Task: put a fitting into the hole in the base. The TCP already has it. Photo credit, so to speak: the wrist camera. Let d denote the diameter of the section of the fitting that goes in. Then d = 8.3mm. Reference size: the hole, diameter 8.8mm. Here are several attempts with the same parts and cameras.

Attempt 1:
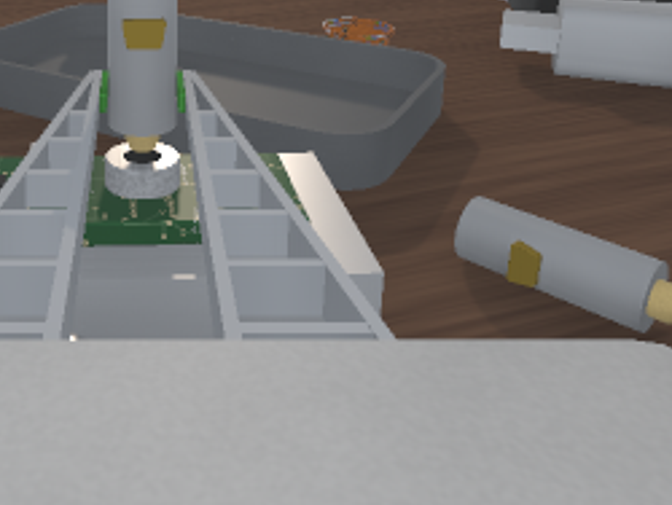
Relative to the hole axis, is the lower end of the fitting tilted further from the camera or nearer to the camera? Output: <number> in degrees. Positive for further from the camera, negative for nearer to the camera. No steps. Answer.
0.0
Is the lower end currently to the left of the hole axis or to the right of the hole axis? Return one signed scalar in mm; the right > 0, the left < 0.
0

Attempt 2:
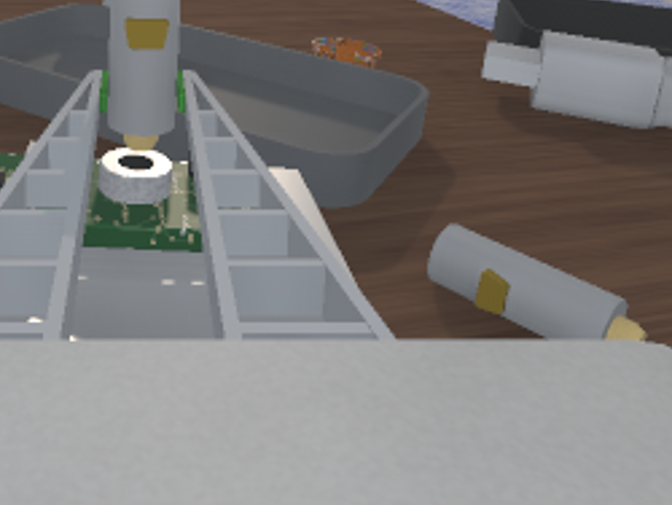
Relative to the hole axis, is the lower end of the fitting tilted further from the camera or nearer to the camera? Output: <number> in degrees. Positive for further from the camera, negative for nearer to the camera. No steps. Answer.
-0.5
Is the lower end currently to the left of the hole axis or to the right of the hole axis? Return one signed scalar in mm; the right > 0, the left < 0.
+1

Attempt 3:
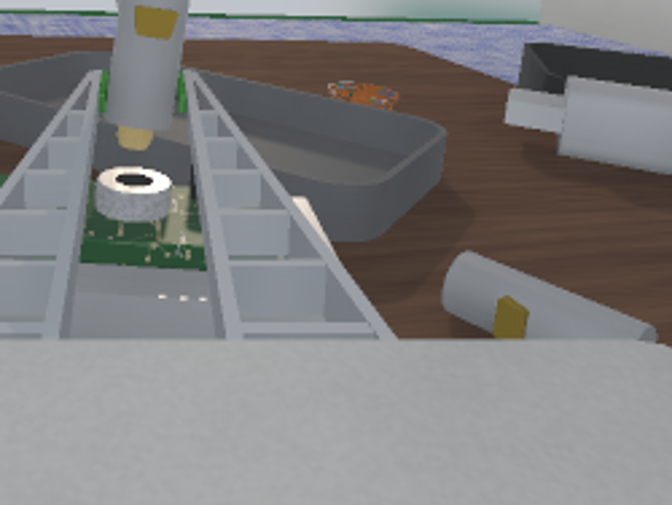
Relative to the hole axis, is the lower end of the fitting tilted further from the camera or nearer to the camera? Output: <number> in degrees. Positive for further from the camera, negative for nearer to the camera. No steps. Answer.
-5.4
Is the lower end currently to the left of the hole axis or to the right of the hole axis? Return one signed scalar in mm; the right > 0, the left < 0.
-1

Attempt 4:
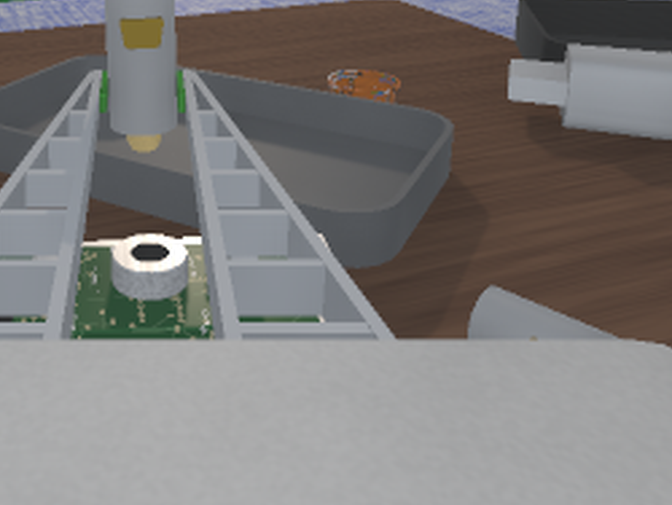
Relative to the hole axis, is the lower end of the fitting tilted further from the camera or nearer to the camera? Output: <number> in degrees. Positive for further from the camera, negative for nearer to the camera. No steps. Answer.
-0.3
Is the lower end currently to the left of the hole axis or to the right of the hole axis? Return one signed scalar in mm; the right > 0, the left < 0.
-1

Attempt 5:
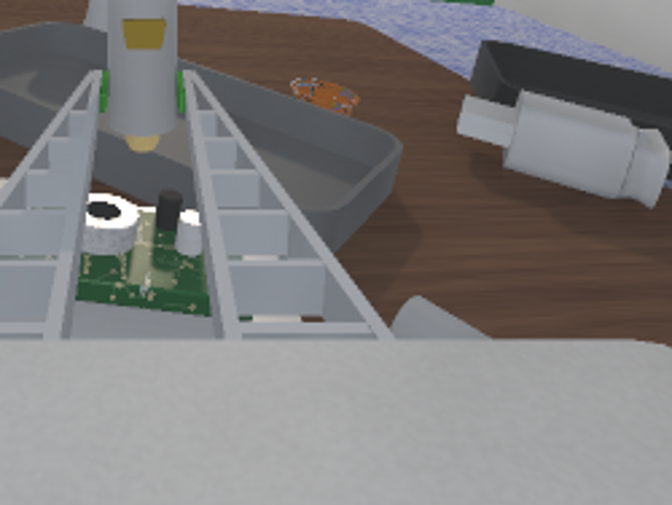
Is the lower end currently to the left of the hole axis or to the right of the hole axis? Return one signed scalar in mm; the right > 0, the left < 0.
+7

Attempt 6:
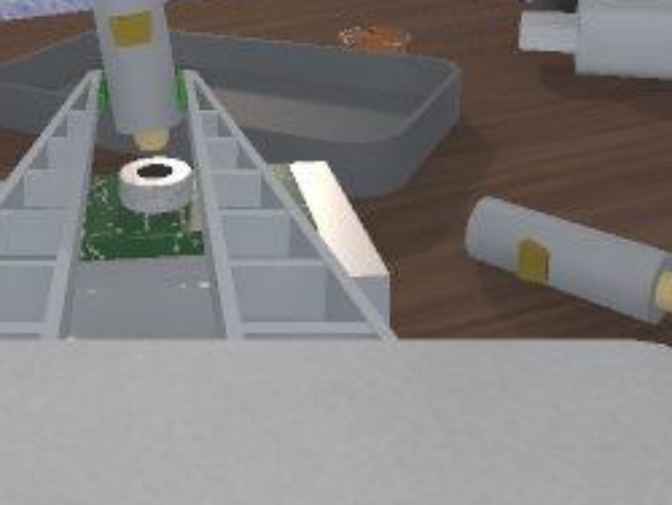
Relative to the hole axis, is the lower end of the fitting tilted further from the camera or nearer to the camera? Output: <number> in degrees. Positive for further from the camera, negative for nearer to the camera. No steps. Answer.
-2.7
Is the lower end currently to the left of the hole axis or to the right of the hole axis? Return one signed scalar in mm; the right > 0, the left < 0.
0

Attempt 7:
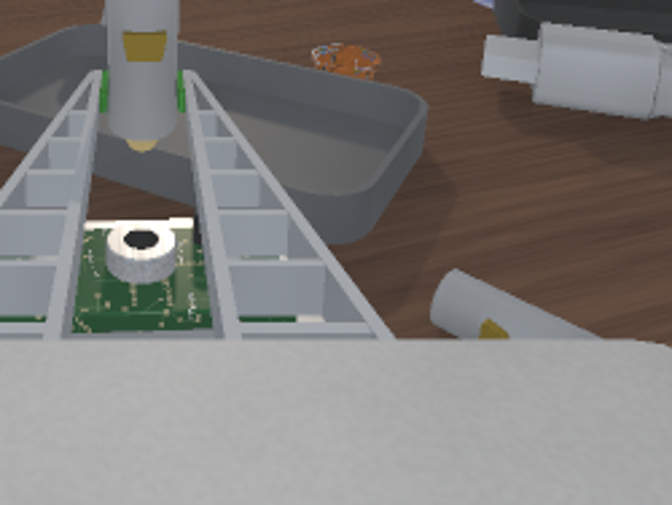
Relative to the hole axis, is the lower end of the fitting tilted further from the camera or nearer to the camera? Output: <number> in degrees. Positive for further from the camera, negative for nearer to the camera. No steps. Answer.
+5.2
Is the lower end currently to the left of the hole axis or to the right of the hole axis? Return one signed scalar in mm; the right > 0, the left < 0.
0

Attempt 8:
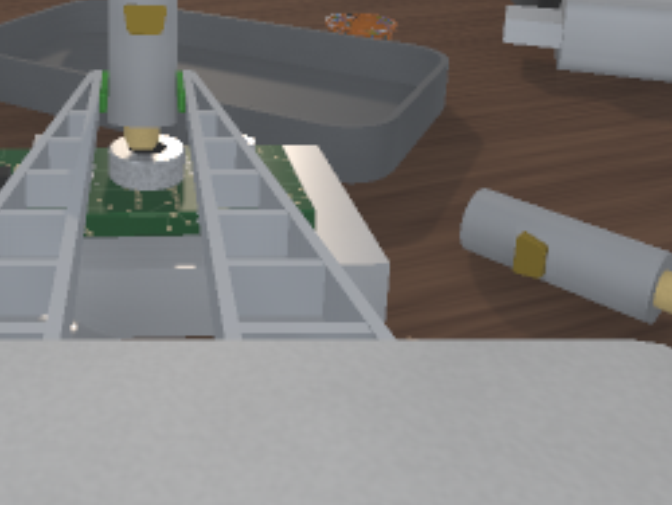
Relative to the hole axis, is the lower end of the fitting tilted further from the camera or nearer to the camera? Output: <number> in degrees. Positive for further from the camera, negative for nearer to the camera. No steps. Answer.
-12.6
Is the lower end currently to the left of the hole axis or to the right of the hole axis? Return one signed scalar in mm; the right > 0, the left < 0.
-1
